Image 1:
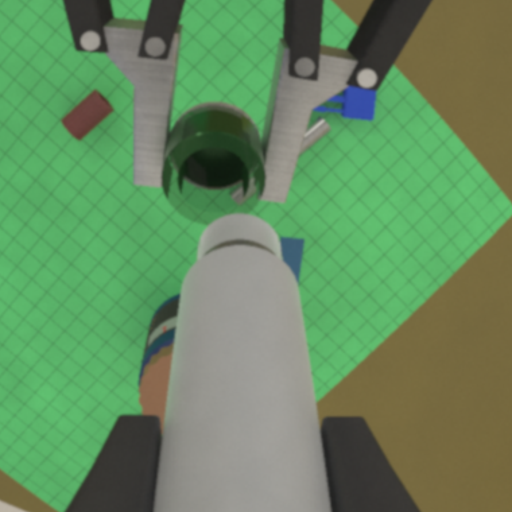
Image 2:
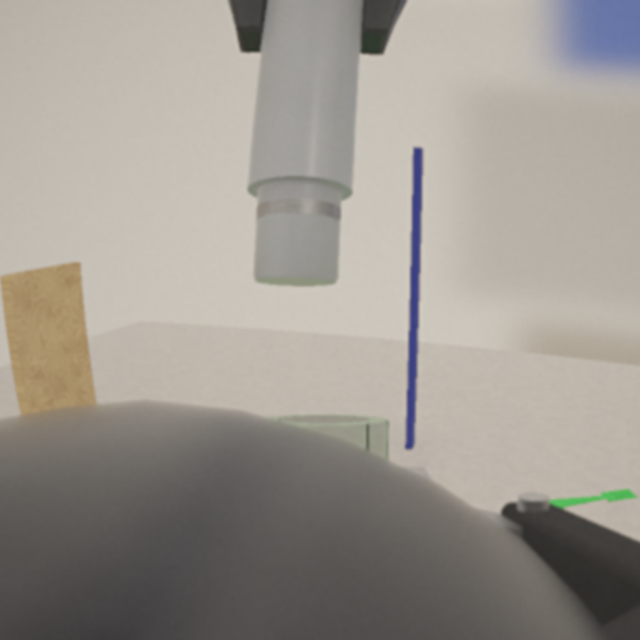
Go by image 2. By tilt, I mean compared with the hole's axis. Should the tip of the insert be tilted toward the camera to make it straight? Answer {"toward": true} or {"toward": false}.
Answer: {"toward": true}

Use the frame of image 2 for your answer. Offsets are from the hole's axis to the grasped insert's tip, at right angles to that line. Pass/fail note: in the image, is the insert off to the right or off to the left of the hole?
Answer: Off to the left

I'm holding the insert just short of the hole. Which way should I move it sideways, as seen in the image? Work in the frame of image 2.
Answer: Right.

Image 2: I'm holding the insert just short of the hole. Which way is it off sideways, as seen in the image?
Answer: Left.

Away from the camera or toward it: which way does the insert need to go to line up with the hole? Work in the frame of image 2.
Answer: toward

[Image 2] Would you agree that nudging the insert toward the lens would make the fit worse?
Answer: No

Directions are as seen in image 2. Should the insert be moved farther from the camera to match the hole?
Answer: No
